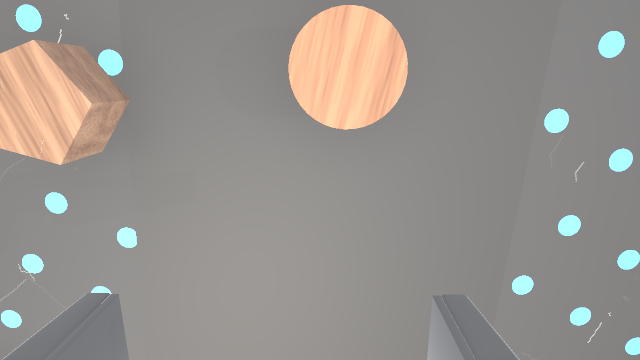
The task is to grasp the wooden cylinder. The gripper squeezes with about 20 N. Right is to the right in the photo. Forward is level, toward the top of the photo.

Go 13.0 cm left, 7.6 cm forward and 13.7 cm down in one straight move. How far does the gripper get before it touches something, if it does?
About 16.3 cm
